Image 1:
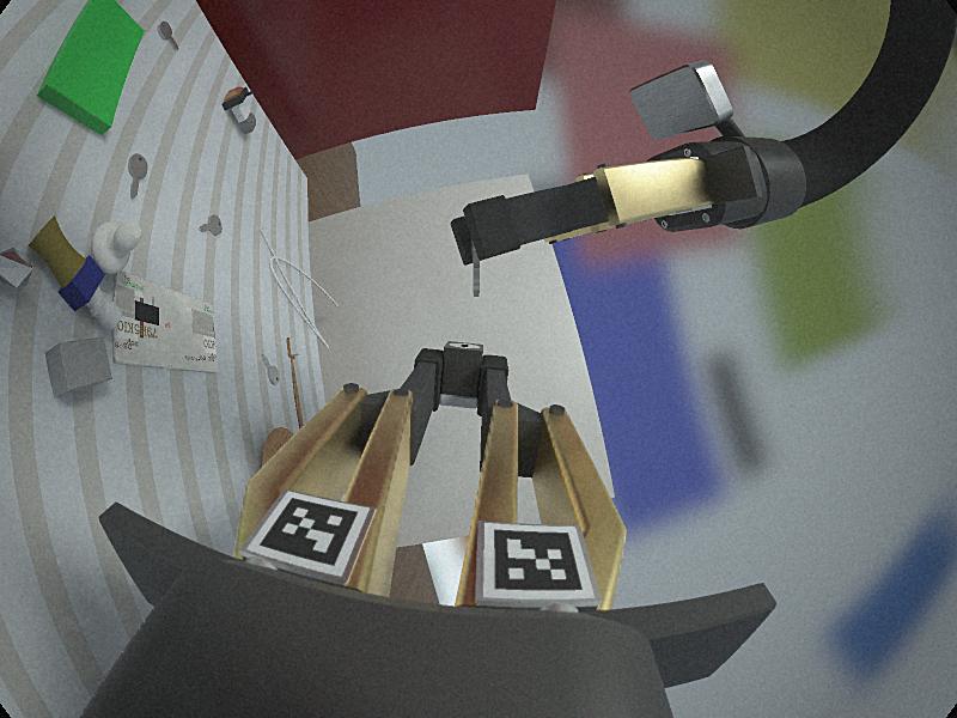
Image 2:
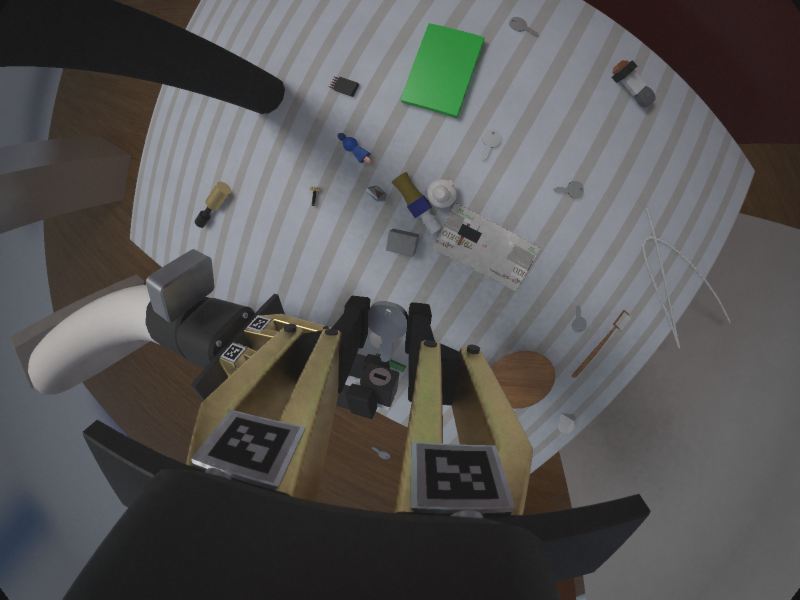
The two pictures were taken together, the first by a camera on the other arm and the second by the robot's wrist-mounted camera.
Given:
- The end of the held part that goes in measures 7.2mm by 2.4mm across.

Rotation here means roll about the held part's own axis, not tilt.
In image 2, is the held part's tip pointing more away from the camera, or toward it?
Away
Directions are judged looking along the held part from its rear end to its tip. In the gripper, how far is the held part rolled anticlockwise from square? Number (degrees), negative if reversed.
-11
